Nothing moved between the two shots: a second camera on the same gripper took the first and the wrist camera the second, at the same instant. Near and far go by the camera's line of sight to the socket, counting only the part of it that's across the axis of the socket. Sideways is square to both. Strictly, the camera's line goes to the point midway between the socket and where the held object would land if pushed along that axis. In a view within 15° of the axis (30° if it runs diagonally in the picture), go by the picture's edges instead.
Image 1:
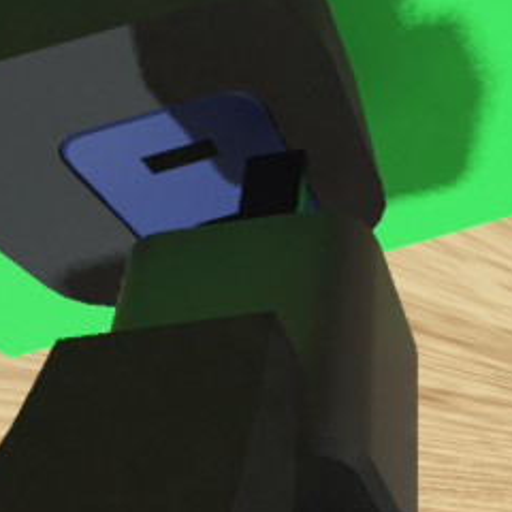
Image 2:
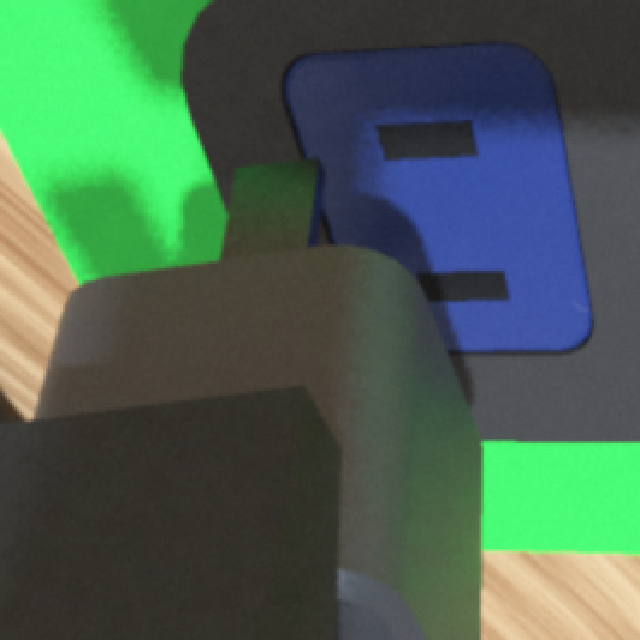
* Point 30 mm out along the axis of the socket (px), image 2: [318, 455]
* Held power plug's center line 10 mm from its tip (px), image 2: [300, 326]
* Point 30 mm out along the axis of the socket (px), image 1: [250, 433]
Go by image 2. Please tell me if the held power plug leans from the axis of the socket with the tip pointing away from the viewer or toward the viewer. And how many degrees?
4 degrees toward
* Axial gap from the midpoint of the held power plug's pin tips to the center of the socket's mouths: 0.0038 m
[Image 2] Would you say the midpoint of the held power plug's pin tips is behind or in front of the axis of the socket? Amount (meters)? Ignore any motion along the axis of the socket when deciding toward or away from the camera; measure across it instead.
0.0057 m behind
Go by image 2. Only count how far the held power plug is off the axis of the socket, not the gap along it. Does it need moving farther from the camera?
No.
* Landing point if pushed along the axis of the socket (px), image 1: [292, 173]
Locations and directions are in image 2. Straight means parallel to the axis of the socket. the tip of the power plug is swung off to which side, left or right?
left
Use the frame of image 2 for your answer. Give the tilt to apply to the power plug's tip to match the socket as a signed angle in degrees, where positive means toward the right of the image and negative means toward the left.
+17°
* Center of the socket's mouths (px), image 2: [446, 217]
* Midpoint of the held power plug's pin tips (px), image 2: [312, 232]
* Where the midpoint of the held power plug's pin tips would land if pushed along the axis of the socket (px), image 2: [329, 208]
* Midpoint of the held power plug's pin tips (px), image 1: [298, 201]
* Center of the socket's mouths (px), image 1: [207, 191]
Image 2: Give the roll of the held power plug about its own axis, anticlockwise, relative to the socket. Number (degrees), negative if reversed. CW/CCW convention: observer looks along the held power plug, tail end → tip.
0
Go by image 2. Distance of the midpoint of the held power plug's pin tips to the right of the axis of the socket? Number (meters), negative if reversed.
-0.0080
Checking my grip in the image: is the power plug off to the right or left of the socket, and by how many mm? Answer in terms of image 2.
Left, 8.0 mm
